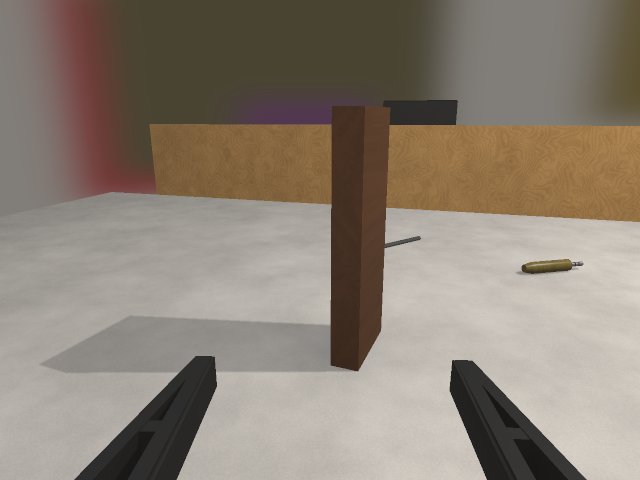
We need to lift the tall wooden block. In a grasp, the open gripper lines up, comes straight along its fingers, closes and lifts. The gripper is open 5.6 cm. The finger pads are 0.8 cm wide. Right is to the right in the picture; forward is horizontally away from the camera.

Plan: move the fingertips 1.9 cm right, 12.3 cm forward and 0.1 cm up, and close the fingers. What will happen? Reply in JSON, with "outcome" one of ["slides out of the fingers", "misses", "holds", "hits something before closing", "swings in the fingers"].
{"outcome": "holds"}
